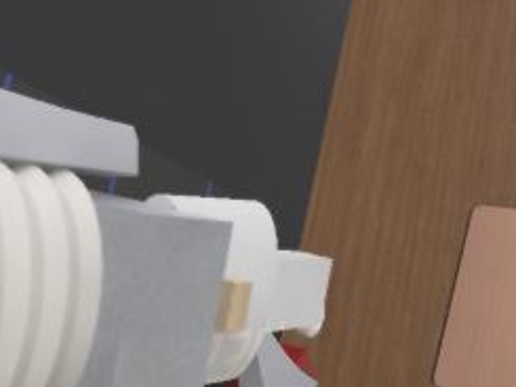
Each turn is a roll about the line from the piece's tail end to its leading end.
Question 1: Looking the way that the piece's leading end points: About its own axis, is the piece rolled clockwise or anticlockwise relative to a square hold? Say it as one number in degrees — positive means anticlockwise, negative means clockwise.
-11

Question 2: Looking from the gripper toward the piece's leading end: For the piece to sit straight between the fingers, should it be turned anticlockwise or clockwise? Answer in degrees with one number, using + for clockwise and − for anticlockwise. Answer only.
-11

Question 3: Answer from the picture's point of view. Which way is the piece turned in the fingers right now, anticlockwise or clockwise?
Clockwise

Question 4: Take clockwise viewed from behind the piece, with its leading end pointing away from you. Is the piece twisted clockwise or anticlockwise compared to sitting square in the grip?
Clockwise
